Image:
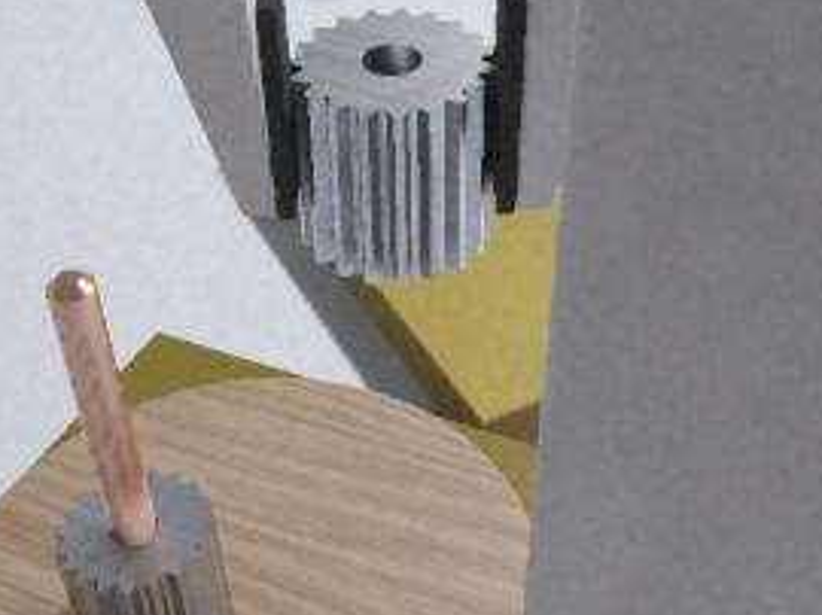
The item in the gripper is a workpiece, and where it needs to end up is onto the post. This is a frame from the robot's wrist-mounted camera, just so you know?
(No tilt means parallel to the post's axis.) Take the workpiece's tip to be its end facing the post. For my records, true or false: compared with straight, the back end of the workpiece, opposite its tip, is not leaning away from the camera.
True
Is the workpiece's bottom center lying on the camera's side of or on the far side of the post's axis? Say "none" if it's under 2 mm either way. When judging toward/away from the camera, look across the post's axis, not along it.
camera's side
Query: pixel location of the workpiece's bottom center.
[396, 223]
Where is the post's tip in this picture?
[68, 277]
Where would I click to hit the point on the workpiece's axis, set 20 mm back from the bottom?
[392, 79]
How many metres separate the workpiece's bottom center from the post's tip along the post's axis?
0.0056 m
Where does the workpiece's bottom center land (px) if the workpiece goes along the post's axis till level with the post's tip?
[399, 261]
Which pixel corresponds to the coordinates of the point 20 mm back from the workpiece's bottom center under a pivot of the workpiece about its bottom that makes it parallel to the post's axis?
[381, 76]
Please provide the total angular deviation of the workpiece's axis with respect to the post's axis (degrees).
4°
